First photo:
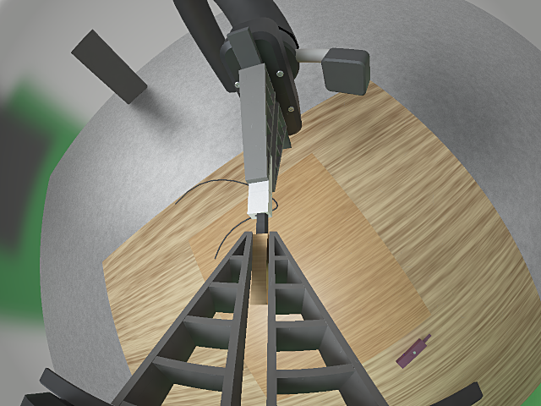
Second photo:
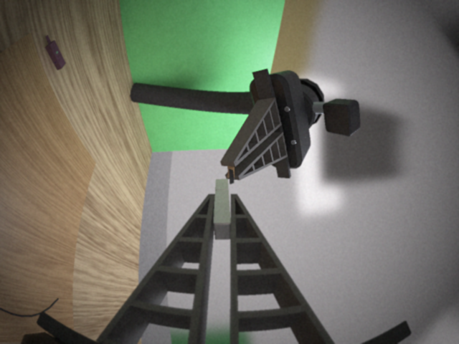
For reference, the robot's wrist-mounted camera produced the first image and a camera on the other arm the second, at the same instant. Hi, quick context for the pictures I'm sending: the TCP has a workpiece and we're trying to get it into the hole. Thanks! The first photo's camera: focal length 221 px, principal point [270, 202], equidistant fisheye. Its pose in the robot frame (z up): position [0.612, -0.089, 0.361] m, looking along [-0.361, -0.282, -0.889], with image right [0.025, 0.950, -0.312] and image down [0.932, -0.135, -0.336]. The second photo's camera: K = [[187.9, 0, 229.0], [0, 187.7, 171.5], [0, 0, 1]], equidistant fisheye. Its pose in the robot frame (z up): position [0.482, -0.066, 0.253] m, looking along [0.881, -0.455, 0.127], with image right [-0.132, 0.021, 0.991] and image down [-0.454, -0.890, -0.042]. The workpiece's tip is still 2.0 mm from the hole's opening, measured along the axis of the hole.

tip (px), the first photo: [261, 214]
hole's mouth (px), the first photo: [259, 215]
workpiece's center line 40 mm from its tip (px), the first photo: [260, 301]
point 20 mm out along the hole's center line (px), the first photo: [259, 254]
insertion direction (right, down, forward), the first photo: [0.00, -0.90, 0.44]
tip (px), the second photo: [231, 180]
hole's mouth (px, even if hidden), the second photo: [222, 186]
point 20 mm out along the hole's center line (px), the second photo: [222, 171]
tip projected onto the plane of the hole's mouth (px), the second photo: [232, 182]
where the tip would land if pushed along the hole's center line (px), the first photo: [261, 210]

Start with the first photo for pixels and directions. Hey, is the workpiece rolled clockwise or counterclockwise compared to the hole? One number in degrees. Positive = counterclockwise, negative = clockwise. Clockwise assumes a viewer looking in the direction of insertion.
-1.2

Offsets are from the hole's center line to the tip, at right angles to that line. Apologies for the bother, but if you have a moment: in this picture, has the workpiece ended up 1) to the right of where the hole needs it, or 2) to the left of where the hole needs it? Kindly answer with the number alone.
1

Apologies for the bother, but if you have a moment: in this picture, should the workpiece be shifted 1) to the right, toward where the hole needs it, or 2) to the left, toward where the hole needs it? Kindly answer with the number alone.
2

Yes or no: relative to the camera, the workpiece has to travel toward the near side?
No

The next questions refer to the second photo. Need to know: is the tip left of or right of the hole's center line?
right

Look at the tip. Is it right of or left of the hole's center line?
right
